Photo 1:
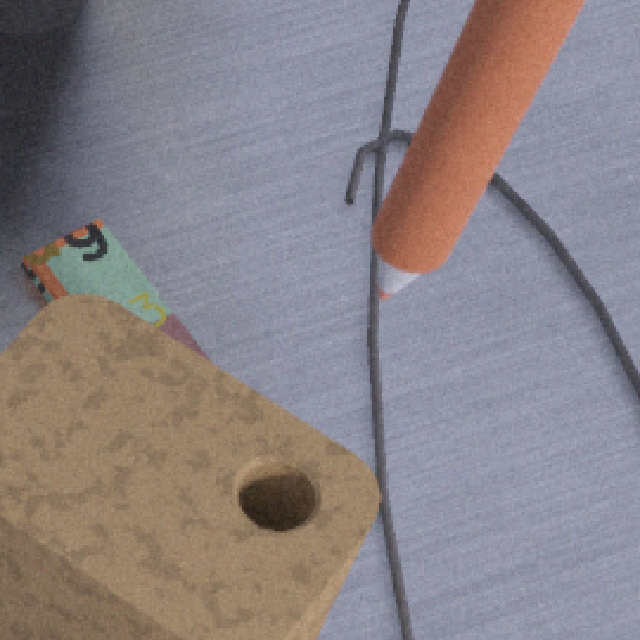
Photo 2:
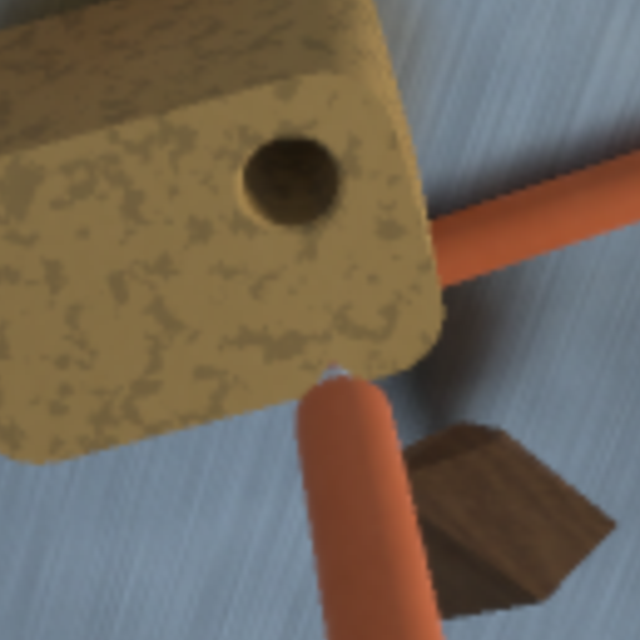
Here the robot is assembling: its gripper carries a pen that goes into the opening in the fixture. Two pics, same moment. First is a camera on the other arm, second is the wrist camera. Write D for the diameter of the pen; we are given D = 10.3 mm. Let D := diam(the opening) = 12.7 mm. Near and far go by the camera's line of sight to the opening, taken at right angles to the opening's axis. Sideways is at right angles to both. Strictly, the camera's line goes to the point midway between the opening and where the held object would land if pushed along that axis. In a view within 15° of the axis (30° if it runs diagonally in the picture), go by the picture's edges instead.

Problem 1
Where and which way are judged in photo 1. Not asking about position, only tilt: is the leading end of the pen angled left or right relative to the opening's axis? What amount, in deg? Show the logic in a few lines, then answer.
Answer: Leading end at (382, 297)
50 mm back along its center line: (517, 24)
If it were straight, that would be at (494, 17)
The difference has a component of 24.1 px right
At about 9.52 px/mm, that's 24.1 / 9.52 = 2.5 mm
Its tail end leans asin(2.5 / 50) = 3° that way, so its leading end points left
Final answer: 3° left
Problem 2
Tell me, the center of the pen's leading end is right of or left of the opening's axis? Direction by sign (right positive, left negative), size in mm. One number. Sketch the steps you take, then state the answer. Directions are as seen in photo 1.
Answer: Leading end at (382, 297), opening at (277, 493)
Gap along the axis ≈ 55.0 mm
Pushed straight in, it lands at (301, 500)
Its miss has a component of 24.6 px right
Scale that way ≈ 6.25 px/mm
Offset = 24.6 / 6.25 = 3.9 mm
Final answer: +3.9
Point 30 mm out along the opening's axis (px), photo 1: (315, 392)
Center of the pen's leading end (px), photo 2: (332, 366)
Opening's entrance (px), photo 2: (290, 184)
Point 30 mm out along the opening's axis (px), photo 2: (297, 285)
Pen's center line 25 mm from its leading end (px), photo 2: (354, 477)
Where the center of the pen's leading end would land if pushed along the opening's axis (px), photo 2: (315, 168)
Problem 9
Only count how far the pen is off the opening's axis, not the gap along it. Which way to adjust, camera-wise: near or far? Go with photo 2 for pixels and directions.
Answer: Far.
